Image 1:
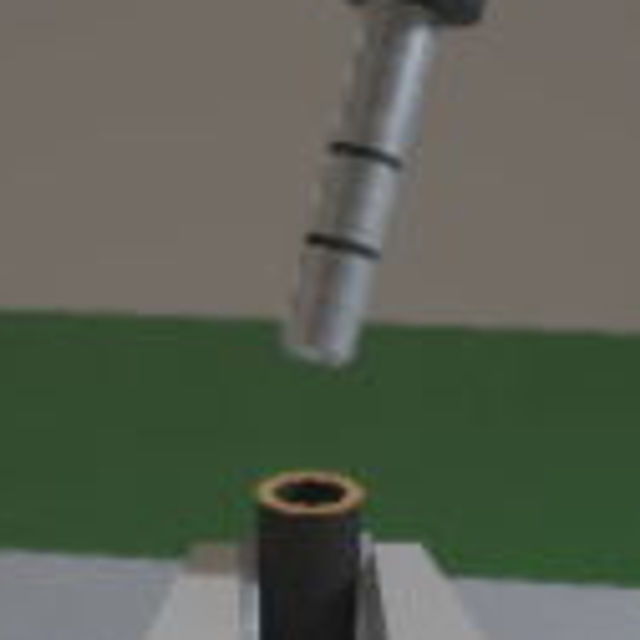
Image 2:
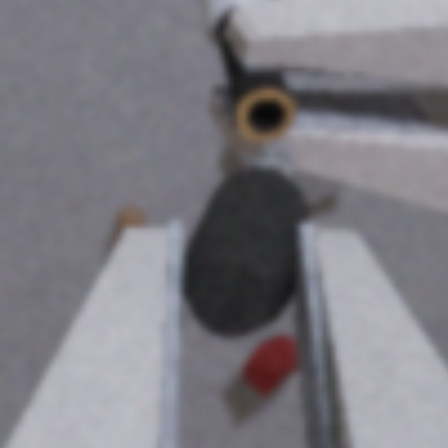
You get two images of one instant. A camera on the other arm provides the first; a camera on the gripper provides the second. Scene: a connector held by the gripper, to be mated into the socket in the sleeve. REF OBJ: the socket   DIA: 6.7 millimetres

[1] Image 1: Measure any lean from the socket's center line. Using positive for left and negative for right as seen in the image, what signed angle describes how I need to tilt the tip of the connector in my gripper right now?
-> -13°

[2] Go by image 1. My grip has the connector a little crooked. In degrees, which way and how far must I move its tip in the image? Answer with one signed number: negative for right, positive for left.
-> -13°

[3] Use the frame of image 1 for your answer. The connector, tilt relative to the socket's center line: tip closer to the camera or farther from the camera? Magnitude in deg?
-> 18° closer

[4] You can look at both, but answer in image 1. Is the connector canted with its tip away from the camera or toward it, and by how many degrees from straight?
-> Tip toward the camera, 18°

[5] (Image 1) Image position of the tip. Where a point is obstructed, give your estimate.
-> (312,359)

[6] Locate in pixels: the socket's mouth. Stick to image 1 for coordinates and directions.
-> (309,492)

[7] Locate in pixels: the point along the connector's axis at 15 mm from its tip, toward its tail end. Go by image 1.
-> (357,183)

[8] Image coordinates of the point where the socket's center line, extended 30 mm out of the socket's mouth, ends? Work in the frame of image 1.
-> (317,143)

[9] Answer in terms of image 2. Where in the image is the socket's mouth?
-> (266,116)

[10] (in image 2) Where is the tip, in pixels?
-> (277,157)

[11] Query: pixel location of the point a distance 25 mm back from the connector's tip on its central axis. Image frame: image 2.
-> (261,204)

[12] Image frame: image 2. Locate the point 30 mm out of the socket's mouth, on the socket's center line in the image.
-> (297,224)

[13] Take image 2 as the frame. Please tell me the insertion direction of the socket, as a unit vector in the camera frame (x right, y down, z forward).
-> [-0.10, -0.62, 0.78]

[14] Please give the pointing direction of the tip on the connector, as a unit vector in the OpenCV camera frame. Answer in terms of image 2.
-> [0.14, -0.36, 0.92]

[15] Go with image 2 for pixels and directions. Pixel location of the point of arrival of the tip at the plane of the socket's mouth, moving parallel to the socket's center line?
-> (266,116)

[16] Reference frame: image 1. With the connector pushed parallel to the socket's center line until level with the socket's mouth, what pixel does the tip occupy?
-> (309,492)
